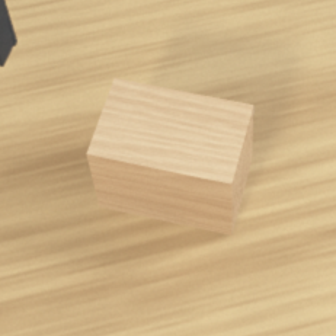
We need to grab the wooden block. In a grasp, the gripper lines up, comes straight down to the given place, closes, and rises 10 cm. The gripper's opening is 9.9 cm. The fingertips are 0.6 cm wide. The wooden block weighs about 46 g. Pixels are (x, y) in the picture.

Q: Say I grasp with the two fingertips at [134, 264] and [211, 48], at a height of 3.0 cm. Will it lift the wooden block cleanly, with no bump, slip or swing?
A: Yes
